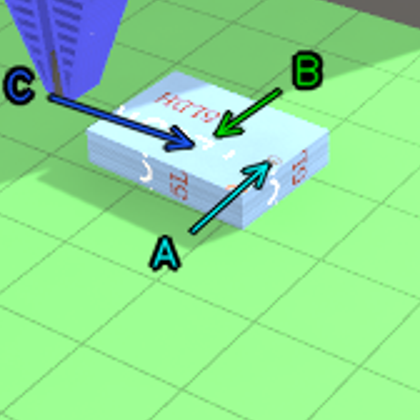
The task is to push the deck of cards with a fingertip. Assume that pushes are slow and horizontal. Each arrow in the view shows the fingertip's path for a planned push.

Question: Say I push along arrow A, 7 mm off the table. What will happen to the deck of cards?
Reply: It slides, and turns counterclockwise by about 35° (seen from above).
